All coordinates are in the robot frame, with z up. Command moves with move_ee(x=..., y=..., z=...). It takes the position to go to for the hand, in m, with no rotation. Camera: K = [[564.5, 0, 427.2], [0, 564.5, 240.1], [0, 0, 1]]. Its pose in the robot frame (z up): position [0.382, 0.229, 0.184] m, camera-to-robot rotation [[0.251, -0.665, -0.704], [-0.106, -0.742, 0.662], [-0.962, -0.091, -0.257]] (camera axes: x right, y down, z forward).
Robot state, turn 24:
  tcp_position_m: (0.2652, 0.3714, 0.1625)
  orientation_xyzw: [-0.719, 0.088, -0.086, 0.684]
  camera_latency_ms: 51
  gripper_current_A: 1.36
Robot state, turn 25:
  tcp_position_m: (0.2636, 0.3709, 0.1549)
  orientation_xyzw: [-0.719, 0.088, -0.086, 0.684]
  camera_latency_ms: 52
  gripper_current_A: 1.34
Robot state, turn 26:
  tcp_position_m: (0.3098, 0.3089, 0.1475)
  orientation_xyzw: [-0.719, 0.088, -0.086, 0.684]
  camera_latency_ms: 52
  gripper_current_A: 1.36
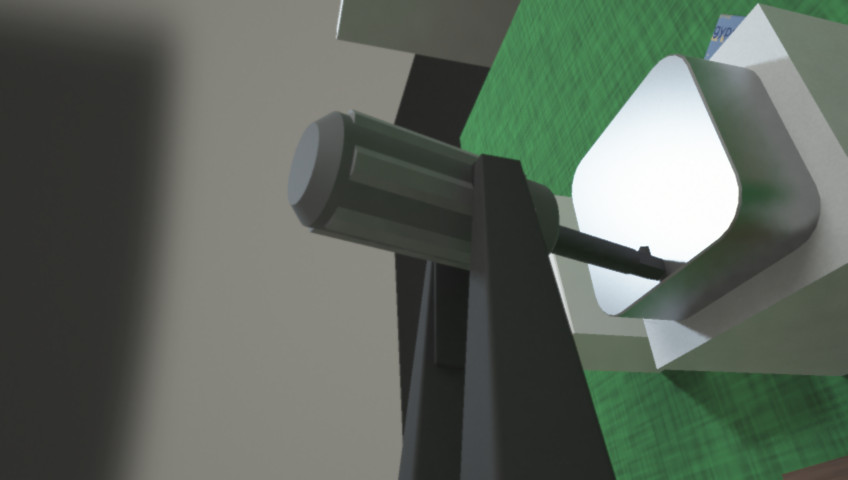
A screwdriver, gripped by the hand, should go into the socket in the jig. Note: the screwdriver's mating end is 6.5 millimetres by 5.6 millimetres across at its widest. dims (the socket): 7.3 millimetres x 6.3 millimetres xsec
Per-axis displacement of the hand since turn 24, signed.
(0.0446, -0.0625, -0.0150)
